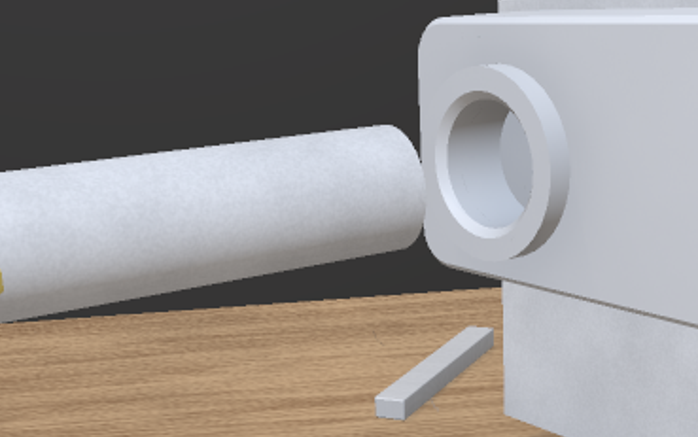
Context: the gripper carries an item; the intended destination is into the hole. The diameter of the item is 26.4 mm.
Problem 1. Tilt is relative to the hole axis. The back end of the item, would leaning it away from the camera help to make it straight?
No

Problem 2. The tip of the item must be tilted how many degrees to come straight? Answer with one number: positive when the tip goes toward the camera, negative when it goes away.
-4.6°

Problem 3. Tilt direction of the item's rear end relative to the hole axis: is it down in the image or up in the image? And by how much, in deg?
up, 1.0°

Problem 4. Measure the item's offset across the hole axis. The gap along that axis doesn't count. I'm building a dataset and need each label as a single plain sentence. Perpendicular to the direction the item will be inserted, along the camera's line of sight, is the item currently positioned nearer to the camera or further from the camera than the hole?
It is positioned nearer to the camera.
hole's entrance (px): (481, 165)
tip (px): (391, 187)
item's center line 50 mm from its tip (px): (172, 221)
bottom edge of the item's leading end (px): (400, 249)
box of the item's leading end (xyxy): [359, 124, 426, 249]
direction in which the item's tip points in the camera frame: [0.85, -0.20, 0.48]
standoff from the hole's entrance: 29.5 mm
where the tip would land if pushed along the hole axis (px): (495, 169)
